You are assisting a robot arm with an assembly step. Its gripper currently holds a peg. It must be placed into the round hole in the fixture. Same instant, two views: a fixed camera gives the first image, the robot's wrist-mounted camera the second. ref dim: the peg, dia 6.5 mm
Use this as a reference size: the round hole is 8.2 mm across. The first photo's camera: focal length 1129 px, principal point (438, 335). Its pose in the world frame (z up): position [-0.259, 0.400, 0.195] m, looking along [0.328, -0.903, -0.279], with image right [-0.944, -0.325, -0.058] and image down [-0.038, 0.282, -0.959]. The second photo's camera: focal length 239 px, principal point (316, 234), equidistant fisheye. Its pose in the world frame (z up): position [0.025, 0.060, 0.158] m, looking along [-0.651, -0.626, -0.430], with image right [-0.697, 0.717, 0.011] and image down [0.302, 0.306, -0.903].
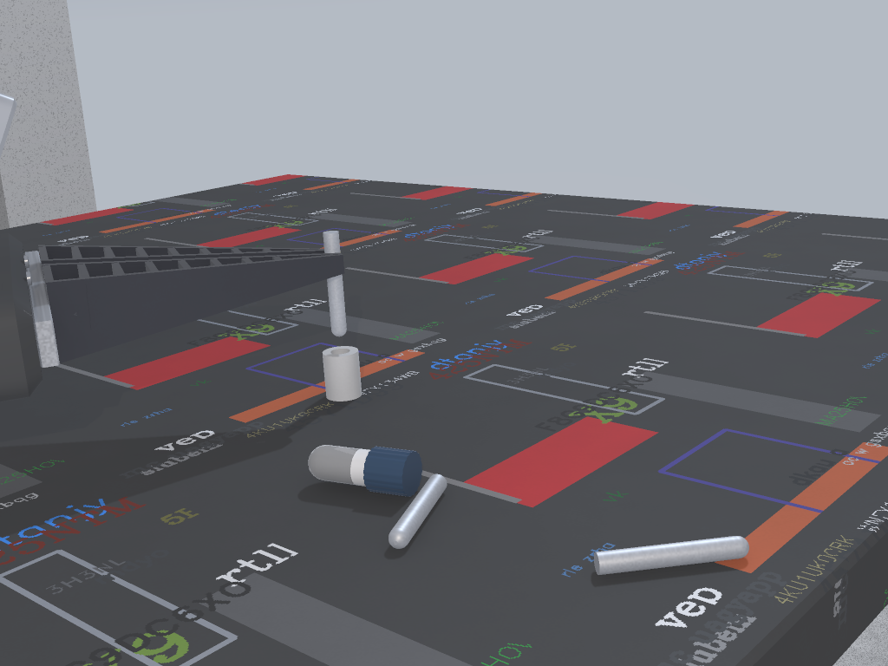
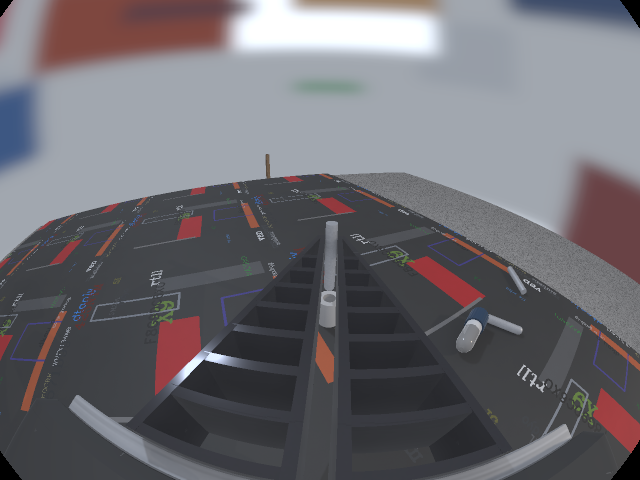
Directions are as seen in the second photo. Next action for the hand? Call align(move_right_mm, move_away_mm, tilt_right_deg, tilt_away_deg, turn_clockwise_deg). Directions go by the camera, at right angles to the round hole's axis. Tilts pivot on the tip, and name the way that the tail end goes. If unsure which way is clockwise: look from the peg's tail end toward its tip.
align(0.6, -0.4, 0, 0, 0)
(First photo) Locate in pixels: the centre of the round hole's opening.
(340, 351)
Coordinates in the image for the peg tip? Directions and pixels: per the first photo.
(339, 336)
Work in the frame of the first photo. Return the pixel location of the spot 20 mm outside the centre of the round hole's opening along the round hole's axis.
(336, 305)
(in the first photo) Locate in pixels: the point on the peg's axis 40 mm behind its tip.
(331, 242)
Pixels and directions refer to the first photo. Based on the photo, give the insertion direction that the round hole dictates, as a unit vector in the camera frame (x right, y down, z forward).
[0.06, 0.96, 0.28]
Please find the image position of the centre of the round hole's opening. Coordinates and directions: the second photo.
(329, 298)
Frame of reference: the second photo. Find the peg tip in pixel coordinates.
(328, 289)
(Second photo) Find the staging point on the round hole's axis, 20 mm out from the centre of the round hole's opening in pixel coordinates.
(330, 272)
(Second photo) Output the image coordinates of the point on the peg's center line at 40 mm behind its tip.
(331, 230)
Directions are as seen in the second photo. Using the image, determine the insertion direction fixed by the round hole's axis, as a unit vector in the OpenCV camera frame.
[-0.01, 0.90, 0.43]
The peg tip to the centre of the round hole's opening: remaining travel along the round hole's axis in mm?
6 mm
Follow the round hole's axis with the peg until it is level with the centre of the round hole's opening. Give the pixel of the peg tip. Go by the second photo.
(328, 297)
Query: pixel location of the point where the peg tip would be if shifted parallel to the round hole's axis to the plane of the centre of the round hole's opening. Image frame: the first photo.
(340, 350)
